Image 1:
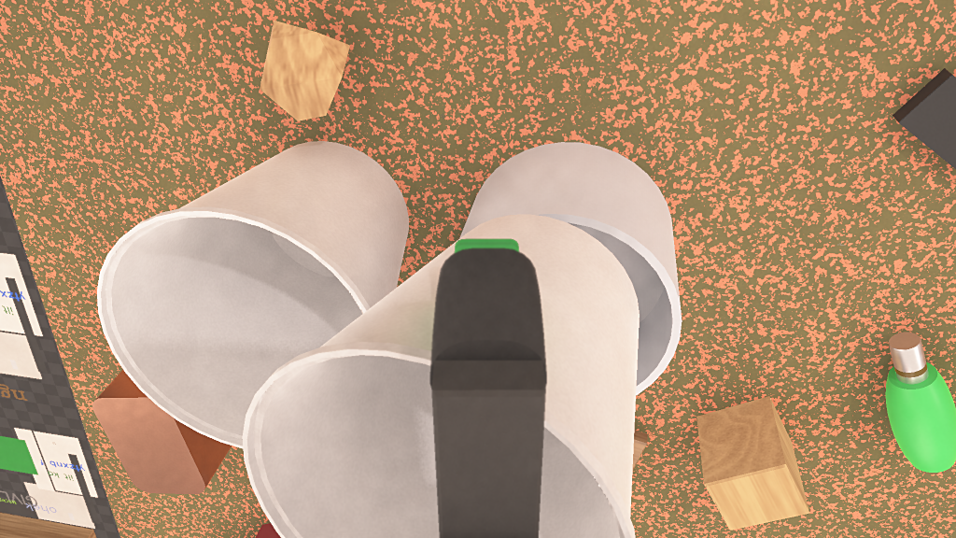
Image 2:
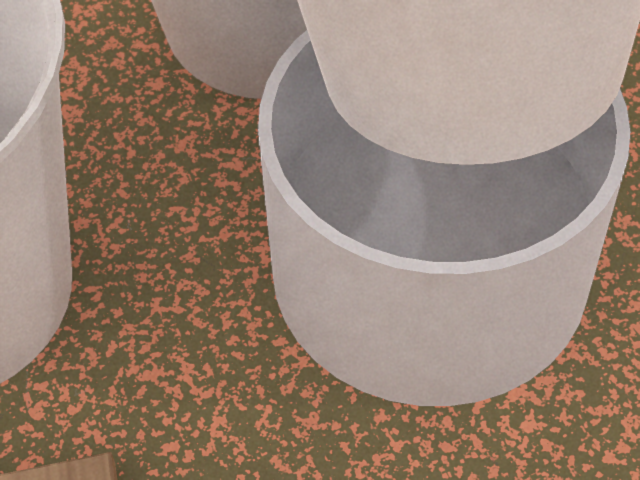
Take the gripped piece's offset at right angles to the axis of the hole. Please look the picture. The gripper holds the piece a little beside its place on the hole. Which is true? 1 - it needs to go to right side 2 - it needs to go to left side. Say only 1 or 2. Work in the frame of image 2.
2
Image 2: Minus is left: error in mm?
4 mm
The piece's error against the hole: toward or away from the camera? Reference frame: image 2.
Away
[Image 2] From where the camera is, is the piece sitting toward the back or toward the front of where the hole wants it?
back
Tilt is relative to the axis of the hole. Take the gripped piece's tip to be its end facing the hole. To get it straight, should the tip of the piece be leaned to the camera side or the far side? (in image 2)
Lean it 8° to the far side.
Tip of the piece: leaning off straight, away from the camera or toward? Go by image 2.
Toward
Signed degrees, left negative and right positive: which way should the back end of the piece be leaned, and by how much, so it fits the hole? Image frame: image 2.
+6°
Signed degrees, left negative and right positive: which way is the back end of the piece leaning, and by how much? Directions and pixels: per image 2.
-6°
